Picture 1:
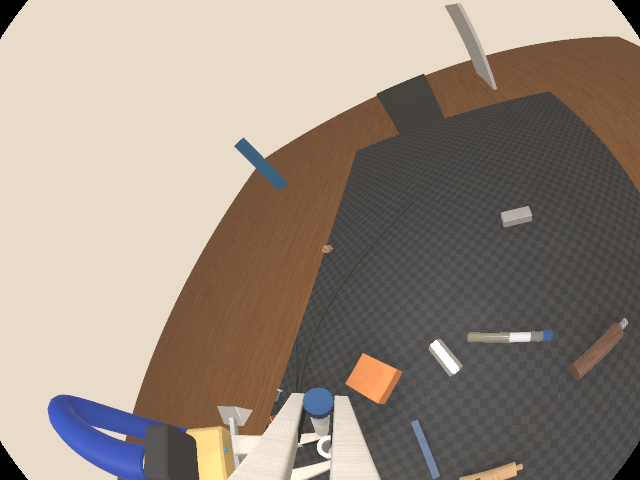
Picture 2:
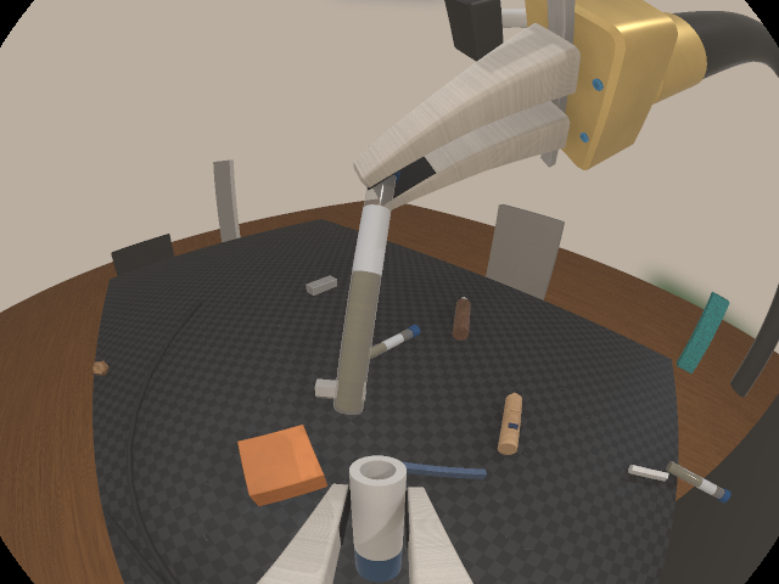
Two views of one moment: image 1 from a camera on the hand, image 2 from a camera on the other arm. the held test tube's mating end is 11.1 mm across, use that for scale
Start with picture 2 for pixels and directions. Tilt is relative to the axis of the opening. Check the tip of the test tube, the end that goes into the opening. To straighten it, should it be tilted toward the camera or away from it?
Away from it

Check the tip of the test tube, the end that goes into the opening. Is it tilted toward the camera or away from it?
Toward the camera

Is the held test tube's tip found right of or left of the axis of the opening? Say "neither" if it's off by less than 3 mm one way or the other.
Left

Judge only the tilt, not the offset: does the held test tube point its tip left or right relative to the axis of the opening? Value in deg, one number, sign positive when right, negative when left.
-8
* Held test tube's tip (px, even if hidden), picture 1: [322, 430]
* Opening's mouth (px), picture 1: [329, 446]
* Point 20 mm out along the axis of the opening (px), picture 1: [326, 443]
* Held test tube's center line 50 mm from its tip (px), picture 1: [320, 420]
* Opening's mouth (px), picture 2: [377, 469]
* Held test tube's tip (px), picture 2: [347, 410]
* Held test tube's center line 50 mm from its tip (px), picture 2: [366, 278]
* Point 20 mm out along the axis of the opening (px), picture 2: [378, 426]
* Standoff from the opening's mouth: 26 mm
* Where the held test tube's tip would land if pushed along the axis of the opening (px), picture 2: [349, 467]
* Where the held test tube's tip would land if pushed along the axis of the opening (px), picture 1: [326, 435]
